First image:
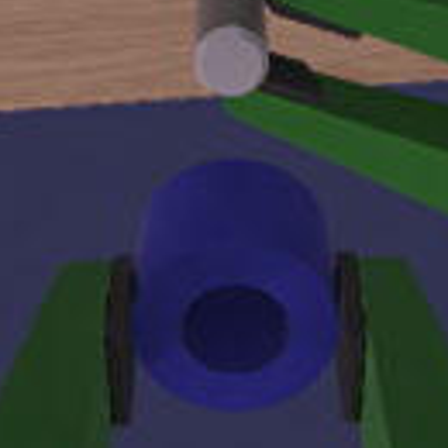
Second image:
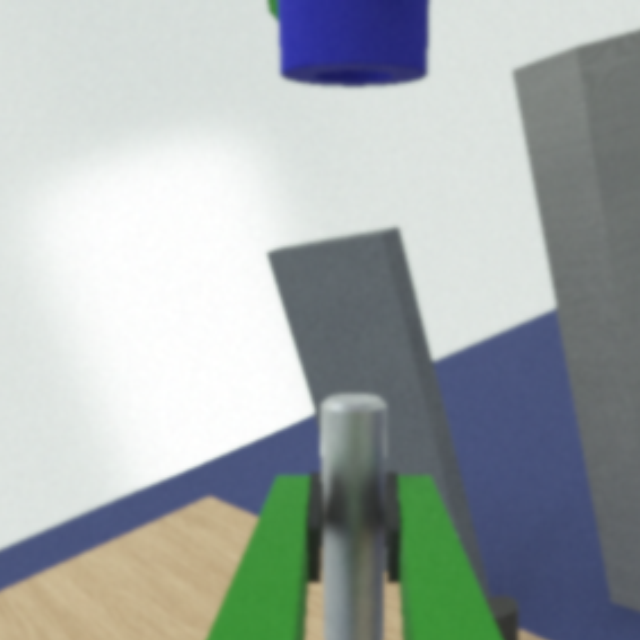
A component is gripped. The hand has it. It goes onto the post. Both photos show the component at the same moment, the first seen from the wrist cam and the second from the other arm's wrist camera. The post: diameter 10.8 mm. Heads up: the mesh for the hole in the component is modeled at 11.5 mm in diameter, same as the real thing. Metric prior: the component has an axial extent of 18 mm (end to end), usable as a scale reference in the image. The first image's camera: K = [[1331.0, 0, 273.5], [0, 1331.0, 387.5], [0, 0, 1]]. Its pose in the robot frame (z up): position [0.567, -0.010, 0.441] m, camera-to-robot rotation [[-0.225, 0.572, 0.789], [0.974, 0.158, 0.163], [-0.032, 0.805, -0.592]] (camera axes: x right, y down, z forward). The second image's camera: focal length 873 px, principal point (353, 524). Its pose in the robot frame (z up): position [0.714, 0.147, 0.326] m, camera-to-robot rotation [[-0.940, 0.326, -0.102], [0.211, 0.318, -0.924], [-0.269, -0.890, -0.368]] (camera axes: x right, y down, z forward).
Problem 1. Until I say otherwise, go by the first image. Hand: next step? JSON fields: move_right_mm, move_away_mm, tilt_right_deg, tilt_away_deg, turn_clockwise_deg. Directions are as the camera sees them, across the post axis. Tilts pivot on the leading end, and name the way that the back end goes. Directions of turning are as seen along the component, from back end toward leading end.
{"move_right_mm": 0.0, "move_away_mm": 0.0, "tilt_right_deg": 0, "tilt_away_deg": 0, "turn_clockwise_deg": 0}
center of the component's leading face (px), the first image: (234, 241)
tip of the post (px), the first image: (231, 65)
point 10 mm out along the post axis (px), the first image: (232, 96)
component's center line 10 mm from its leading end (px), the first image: (234, 290)
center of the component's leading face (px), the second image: (353, 76)
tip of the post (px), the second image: (353, 398)
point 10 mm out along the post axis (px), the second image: (353, 337)
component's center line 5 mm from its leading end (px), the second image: (353, 38)
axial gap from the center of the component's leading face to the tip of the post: 48 mm
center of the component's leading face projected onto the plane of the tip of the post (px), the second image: (353, 398)
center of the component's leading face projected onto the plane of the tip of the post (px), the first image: (231, 65)
